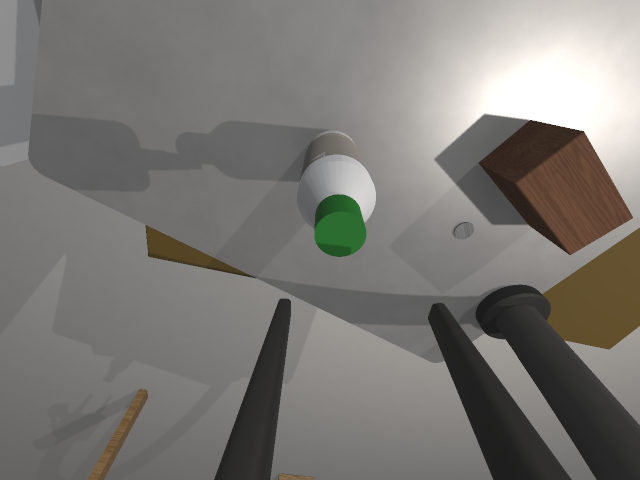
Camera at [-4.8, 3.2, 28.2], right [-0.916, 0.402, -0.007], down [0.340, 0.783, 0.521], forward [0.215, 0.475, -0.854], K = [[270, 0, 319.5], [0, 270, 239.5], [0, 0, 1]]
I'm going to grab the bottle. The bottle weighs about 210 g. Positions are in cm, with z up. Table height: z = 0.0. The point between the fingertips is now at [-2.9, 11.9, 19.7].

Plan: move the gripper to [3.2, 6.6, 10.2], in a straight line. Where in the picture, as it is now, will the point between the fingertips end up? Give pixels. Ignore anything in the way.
[234, 181]

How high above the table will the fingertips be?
10.2 cm

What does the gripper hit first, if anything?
The bottle

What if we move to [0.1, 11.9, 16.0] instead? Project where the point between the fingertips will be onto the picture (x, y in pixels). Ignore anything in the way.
[303, 277]

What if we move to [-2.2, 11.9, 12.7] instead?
[337, 234]

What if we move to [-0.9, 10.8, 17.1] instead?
[309, 269]

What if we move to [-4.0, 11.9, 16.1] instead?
[371, 255]
